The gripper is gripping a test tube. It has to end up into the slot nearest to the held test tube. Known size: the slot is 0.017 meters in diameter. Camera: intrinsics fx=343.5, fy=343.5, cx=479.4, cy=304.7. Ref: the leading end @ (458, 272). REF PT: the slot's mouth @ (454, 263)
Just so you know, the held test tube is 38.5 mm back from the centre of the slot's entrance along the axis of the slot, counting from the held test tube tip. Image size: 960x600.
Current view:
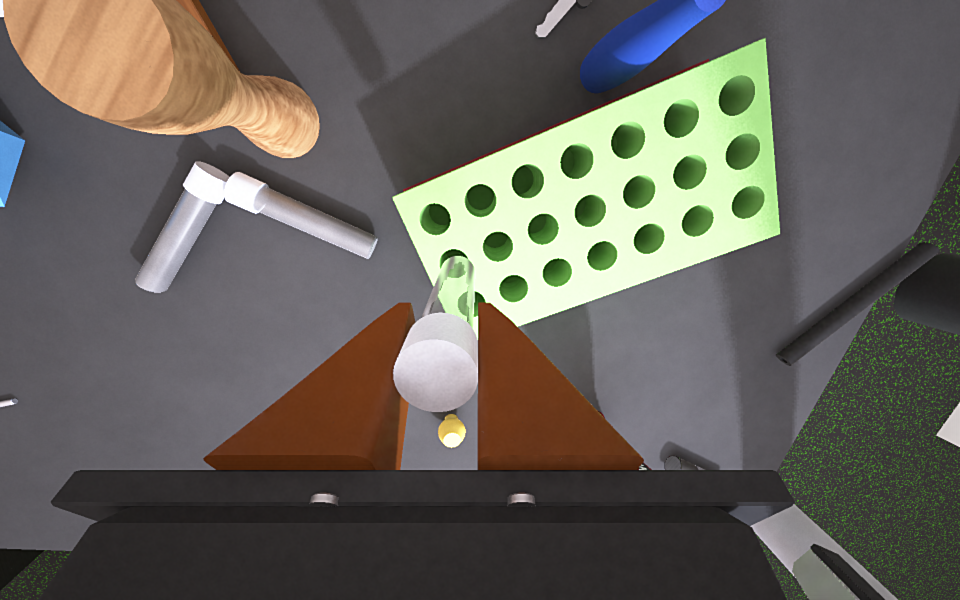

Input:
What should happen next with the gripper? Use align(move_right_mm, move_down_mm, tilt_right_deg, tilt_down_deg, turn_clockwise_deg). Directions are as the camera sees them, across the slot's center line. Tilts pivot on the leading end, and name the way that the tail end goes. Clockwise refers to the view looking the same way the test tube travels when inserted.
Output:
align(-4.7, 5.9, 0, 0, 0)

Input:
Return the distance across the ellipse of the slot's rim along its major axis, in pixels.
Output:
30

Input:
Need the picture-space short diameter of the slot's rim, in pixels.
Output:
29

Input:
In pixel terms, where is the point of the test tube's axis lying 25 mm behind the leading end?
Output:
(454, 290)

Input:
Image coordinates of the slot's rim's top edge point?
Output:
(453, 249)

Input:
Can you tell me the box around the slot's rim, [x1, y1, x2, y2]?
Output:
[439, 249, 469, 278]

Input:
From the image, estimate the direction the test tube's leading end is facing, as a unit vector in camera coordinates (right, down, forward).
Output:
[0.00, -0.36, 0.93]

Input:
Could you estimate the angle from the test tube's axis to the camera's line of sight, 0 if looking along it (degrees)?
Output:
16

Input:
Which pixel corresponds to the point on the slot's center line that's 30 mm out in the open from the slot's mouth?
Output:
(449, 279)

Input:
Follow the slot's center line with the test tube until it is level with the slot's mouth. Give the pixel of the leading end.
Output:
(462, 253)

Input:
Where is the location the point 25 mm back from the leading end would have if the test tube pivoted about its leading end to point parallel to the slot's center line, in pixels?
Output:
(454, 290)
